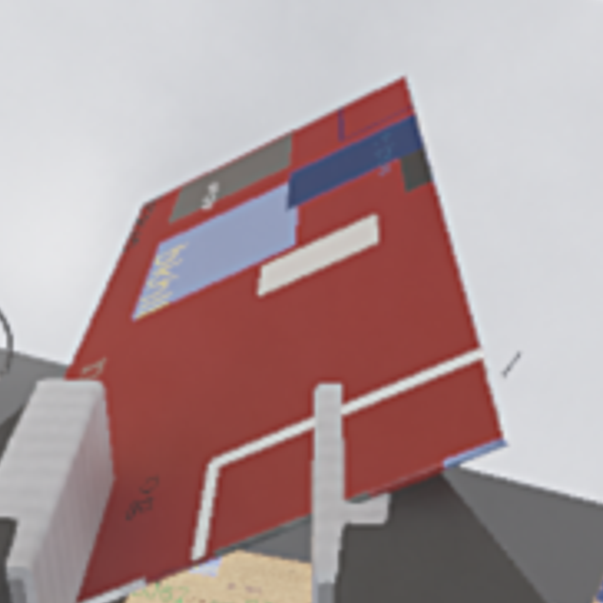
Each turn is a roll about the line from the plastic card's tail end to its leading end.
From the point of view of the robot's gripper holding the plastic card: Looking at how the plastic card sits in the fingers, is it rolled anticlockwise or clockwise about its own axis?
anticlockwise
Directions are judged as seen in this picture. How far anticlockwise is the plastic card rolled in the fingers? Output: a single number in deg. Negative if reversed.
+28
